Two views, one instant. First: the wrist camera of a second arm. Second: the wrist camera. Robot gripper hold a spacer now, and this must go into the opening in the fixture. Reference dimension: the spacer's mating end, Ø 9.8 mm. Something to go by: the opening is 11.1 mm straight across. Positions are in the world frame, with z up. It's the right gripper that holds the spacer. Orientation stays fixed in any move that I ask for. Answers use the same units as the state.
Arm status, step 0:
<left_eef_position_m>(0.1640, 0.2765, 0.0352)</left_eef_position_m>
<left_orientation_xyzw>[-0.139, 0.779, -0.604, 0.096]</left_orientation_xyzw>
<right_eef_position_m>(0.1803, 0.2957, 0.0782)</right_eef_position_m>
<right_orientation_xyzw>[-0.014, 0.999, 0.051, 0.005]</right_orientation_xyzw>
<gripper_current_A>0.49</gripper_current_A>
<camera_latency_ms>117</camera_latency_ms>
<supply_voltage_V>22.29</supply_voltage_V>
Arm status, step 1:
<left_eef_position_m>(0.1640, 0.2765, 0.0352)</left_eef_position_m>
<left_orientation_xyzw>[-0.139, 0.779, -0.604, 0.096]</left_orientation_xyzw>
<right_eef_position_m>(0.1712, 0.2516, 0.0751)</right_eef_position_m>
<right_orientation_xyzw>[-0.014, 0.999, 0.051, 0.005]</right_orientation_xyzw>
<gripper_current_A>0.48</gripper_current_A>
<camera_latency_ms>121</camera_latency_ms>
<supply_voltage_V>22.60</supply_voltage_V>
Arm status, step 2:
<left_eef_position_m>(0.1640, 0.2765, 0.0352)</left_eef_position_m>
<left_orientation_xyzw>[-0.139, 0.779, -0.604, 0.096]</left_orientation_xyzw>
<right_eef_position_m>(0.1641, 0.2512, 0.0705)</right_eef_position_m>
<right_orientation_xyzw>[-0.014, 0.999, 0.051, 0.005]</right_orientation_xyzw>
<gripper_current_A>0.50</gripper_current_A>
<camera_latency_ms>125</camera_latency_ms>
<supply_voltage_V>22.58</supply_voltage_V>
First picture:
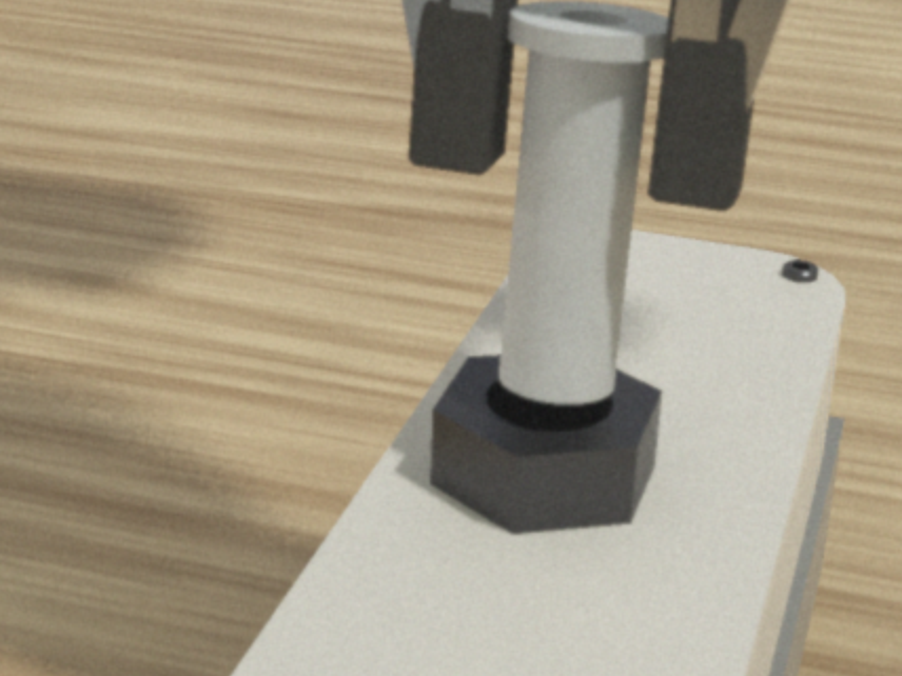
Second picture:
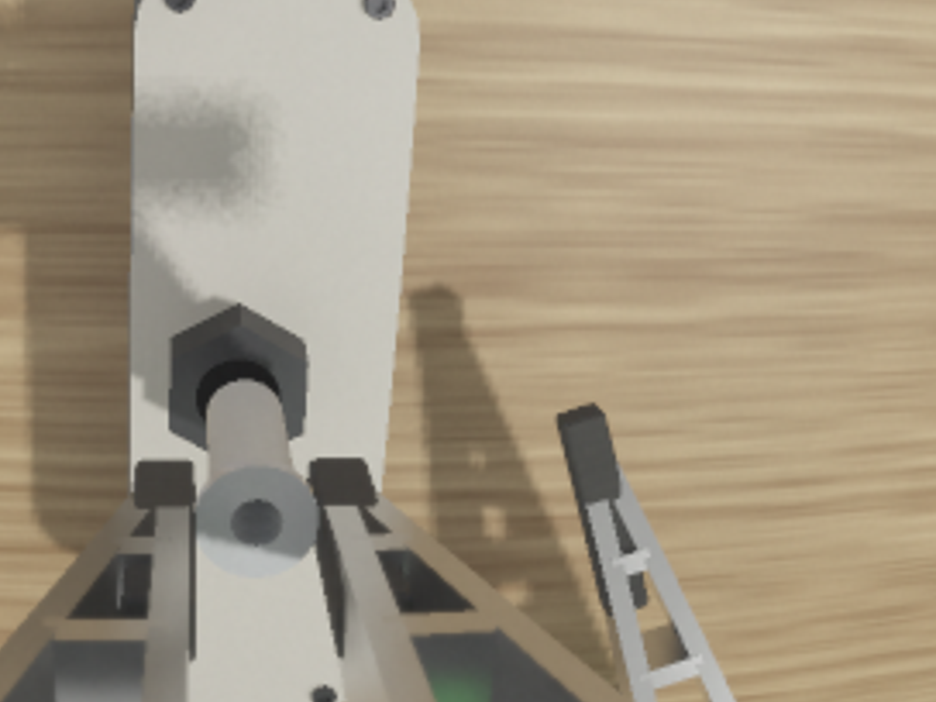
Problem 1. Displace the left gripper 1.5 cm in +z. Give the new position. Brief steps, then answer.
Now at (0.1640, 0.2765, 0.0352)
Move by (0.0000, 0.0000, 0.0150)
x: 0.1640 + 0.0000 = 0.1640
y: 0.2765 + 0.0000 = 0.2765
z: 0.0352 + 0.0150 = 0.0502
Final answer: (0.1640, 0.2765, 0.0502)
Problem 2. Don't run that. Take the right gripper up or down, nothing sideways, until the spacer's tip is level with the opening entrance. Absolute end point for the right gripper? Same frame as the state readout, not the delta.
(0.1641, 0.2512, 0.0678)
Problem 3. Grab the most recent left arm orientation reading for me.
[-0.139, 0.779, -0.604, 0.096]
